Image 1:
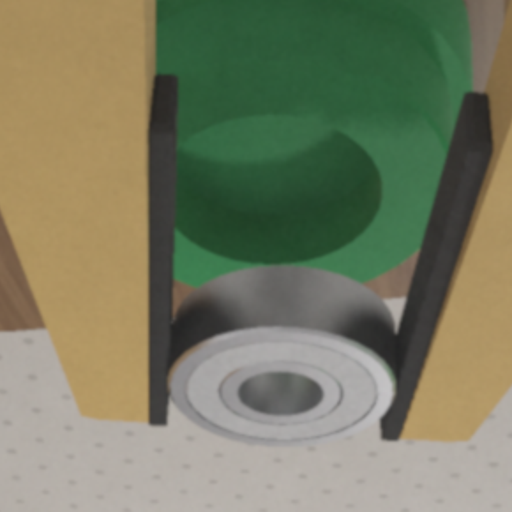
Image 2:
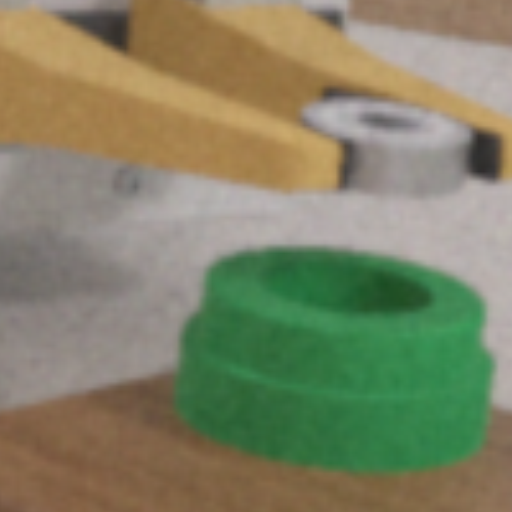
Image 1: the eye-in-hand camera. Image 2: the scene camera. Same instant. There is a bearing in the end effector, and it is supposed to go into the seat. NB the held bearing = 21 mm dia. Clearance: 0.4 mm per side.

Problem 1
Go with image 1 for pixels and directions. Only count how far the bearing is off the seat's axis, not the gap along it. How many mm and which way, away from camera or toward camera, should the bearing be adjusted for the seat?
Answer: 1.6 mm toward the camera.
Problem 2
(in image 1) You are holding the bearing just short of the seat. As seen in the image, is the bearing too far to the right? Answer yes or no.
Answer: Yes
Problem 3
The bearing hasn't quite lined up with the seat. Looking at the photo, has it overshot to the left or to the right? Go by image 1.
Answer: It has overshot to the right.
